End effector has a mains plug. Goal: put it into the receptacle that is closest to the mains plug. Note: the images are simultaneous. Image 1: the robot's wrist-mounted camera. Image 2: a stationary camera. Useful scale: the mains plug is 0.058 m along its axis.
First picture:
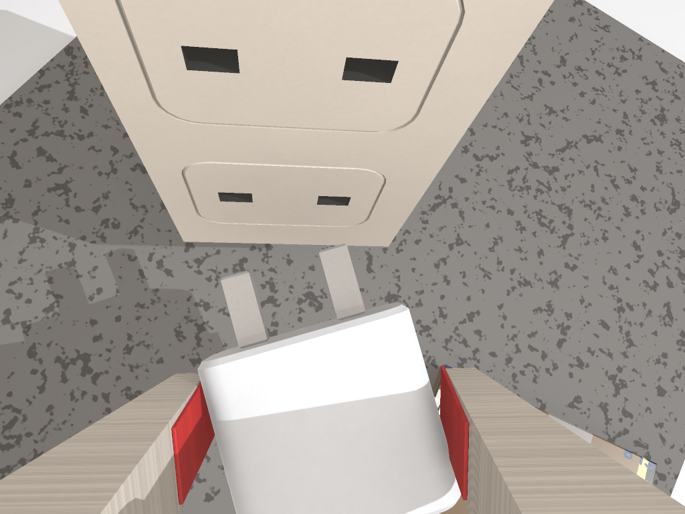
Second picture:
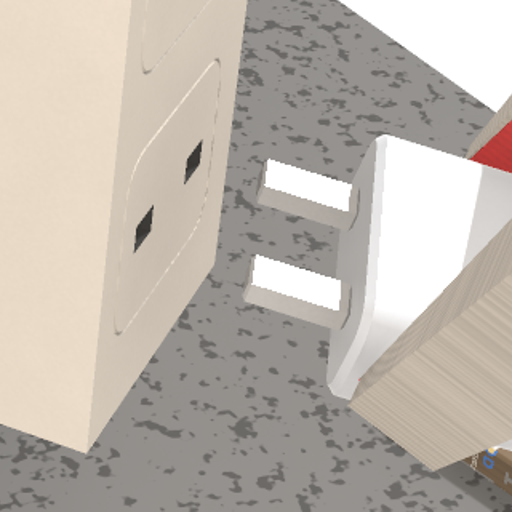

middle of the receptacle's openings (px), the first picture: (285, 199)
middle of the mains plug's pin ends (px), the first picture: (284, 260)
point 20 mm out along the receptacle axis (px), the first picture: (283, 285)
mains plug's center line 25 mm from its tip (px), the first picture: (314, 370)
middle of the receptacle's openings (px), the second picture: (169, 194)
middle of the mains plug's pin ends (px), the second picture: (253, 227)
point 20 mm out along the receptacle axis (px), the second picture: (291, 231)
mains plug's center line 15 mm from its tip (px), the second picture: (346, 256)
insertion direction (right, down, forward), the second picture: [-0.89, -0.24, 0.39]
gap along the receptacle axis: 14.1 mm
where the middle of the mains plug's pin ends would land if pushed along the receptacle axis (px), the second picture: (168, 201)
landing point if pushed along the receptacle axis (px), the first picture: (285, 201)
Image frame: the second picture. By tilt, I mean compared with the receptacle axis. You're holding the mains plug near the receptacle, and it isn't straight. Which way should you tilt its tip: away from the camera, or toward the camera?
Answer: away
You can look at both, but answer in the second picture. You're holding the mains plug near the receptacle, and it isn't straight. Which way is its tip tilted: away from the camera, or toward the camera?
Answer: toward
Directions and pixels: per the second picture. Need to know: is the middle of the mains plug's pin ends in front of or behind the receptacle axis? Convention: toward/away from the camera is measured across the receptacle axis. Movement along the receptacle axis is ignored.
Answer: behind
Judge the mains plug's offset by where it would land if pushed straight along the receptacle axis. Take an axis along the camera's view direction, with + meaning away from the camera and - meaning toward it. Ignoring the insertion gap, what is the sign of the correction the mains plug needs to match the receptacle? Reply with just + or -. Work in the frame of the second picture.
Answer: -
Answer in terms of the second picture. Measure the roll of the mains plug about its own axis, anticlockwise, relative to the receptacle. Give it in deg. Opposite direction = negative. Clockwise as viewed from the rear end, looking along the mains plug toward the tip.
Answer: 8
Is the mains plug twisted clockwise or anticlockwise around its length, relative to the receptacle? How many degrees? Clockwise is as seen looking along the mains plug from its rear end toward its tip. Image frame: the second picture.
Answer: 8 degrees anticlockwise
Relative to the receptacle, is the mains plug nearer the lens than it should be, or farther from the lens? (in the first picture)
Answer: Farther
